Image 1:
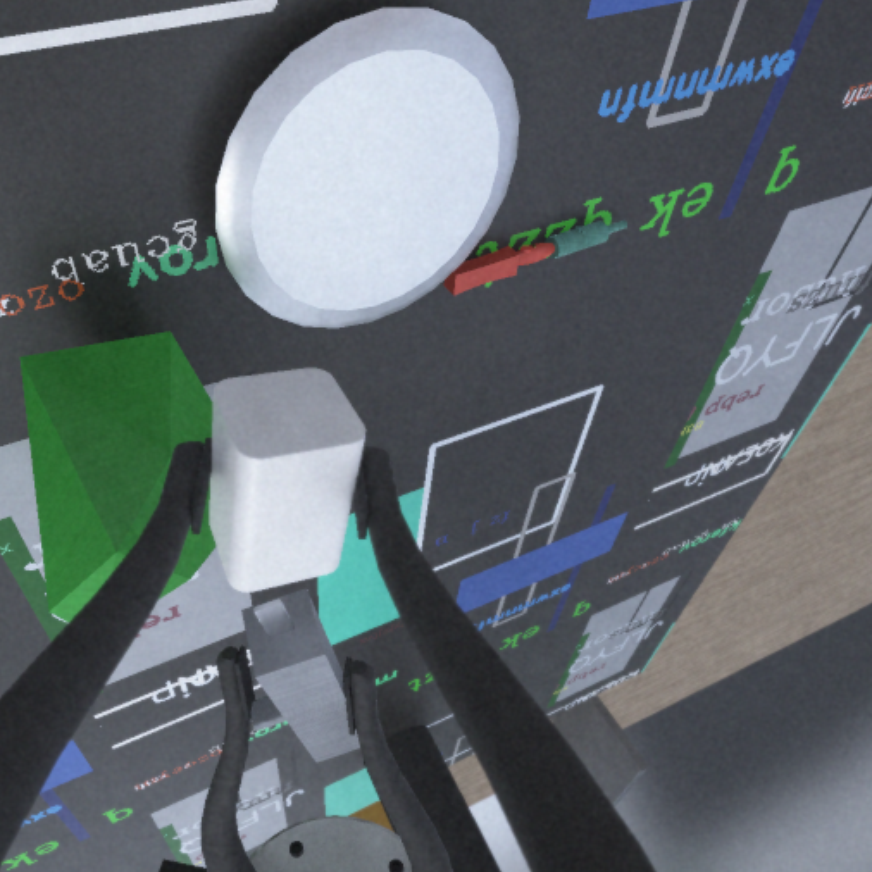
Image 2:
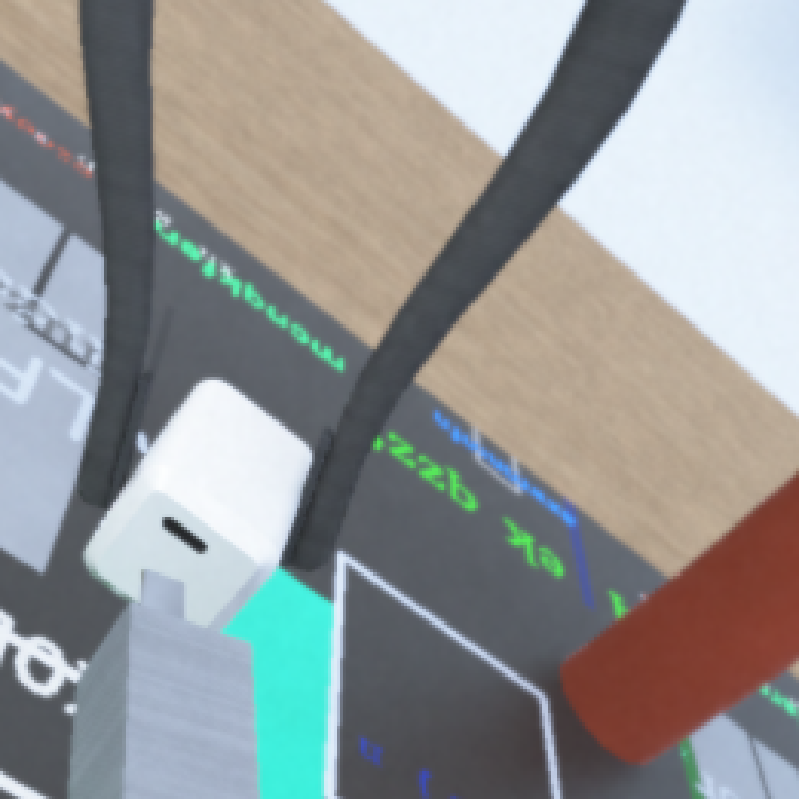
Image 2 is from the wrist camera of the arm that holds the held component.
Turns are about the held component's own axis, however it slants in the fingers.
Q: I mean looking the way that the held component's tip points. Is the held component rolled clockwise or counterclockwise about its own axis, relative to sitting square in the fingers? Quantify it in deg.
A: 24° clockwise
